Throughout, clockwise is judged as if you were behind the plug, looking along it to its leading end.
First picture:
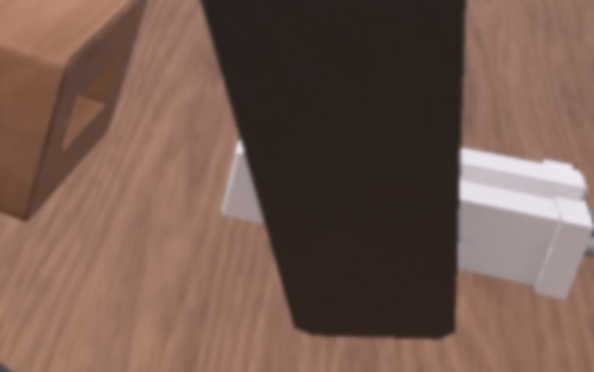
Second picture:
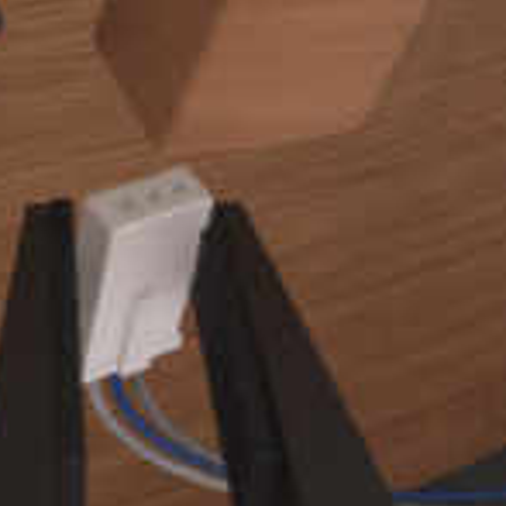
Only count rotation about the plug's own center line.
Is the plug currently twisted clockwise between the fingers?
Yes
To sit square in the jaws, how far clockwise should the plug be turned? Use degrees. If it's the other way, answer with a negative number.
-28
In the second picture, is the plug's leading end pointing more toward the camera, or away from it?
Toward
